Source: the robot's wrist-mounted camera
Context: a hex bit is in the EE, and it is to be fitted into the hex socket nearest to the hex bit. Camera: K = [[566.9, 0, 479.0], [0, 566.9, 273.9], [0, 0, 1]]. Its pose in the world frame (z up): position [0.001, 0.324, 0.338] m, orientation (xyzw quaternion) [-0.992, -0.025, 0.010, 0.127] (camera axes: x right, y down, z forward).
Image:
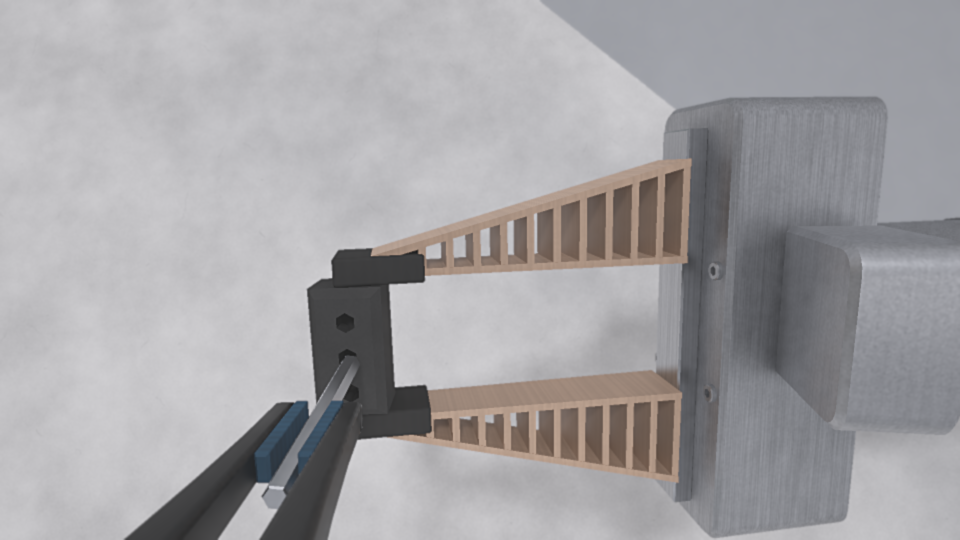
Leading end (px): (351, 363)
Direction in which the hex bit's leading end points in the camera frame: [0.00, -0.24, 0.97]
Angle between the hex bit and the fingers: 3 degrees
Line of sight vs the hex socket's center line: 23 degrees
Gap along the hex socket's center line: 1 mm
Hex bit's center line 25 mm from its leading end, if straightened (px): (323, 403)
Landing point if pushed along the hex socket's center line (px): (351, 362)
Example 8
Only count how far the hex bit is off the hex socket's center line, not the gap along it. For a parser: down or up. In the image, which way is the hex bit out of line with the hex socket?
down
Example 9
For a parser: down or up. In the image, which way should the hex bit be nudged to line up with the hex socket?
up
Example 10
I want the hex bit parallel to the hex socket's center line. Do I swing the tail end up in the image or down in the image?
Up
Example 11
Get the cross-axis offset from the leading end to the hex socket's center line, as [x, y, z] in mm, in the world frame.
[-1.0, 0.8, 0.4]
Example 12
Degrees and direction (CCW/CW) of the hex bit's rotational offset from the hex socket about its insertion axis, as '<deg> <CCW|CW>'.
22 CCW
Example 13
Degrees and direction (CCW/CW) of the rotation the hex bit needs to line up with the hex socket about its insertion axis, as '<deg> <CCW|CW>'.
22 CW
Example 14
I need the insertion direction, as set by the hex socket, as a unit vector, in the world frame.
[-0.03, 0.42, -0.91]
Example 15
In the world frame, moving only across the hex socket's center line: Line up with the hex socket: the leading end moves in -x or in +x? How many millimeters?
1 mm -x
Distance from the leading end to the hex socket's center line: 1 mm
